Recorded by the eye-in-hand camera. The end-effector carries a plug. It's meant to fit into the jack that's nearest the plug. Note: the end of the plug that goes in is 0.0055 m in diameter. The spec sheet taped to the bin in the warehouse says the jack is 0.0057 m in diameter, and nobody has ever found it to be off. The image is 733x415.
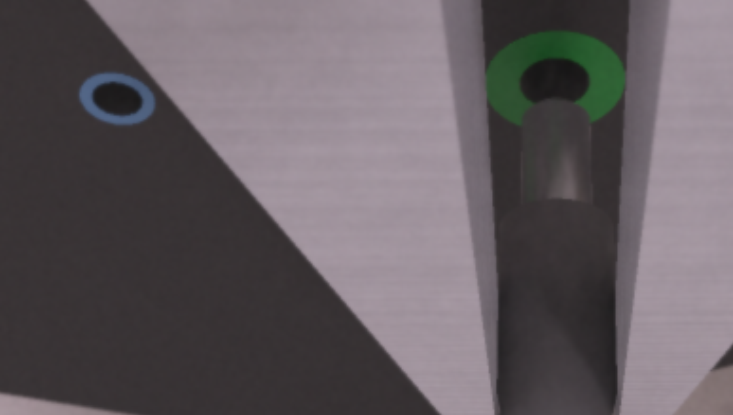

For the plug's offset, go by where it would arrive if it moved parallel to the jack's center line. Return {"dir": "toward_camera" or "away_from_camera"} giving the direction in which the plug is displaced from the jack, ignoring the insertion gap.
{"dir": "away_from_camera"}
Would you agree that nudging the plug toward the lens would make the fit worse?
No
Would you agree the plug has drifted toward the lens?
No
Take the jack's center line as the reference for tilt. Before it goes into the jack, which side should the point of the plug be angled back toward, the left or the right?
It should be angled back toward the left.
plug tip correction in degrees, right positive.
-3
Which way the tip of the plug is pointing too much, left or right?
It points too much to the right.
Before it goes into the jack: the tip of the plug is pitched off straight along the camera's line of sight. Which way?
Toward the lens
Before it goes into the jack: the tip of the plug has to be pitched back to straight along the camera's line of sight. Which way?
Away from the lens
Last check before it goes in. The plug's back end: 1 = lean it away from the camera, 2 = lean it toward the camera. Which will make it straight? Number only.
2
